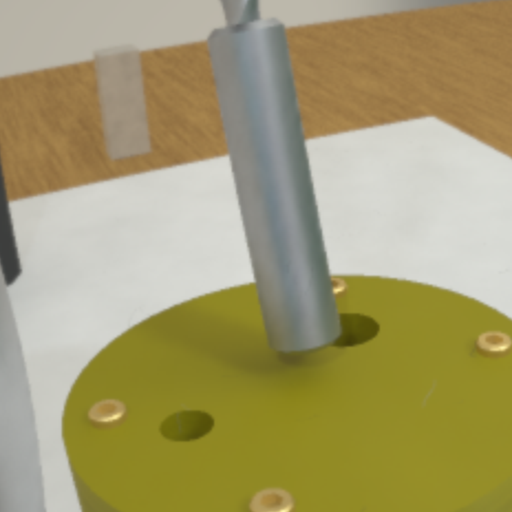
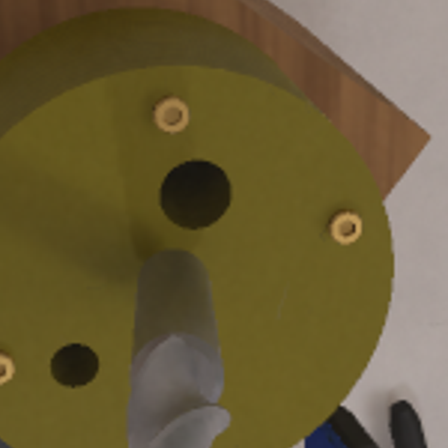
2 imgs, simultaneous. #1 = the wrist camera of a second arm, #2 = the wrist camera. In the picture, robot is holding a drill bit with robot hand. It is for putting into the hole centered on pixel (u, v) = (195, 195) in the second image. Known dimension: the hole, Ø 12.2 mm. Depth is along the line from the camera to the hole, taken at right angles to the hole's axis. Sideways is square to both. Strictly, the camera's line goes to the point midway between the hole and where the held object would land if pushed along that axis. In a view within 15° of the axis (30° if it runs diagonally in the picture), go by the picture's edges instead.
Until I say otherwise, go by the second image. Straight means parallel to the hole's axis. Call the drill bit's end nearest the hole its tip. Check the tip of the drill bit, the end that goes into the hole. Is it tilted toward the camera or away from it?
Away from it
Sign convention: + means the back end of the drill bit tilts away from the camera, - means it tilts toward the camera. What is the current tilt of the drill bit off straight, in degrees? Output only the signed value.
-12
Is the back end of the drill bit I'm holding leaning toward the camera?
Yes.
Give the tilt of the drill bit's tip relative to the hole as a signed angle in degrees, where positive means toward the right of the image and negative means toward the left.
+4°
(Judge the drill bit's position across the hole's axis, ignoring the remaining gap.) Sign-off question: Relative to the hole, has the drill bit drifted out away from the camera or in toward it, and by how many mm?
Out away from the camera, 11 mm
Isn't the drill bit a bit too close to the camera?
No
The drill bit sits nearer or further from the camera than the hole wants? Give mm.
Further, 11 mm.
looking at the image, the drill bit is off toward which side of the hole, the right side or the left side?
the left side
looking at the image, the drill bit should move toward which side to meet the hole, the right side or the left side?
the right side
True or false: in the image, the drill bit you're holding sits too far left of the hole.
True
